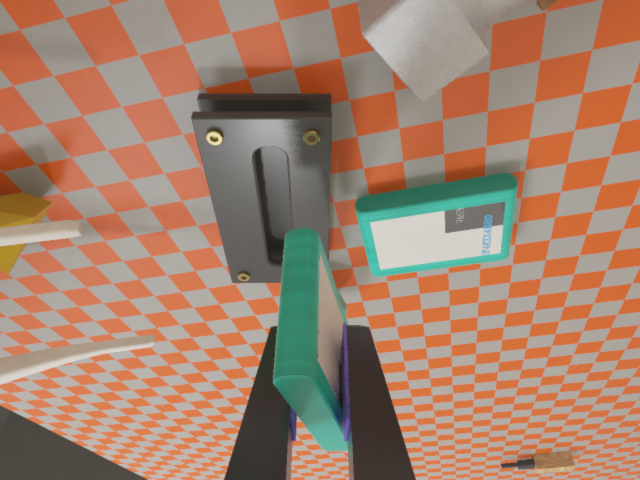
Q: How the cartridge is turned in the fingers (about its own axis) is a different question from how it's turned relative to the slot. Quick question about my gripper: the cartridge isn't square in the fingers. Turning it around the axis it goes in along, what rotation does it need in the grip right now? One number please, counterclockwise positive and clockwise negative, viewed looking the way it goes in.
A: -12°
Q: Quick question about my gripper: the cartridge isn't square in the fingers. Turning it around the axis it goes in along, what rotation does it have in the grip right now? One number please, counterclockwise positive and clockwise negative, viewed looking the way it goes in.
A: 12°
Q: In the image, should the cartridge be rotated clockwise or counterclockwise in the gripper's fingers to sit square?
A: clockwise
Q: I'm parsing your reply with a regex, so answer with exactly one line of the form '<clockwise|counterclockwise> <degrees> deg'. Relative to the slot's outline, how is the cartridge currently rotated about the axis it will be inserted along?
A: counterclockwise 12 deg
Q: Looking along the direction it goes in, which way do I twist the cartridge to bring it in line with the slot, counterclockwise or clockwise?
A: Twist it 12° clockwise.
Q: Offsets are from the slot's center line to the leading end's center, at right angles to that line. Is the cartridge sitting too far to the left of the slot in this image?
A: No
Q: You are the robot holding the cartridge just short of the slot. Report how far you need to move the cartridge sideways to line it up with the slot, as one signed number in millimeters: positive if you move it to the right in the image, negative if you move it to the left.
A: -14.6 mm
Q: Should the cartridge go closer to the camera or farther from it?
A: Farther
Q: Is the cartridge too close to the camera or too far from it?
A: Too close
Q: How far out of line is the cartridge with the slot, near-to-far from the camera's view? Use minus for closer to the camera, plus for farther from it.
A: -1.0 mm
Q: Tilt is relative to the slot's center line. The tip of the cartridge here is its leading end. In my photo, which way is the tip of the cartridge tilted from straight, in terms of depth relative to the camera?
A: Toward the camera
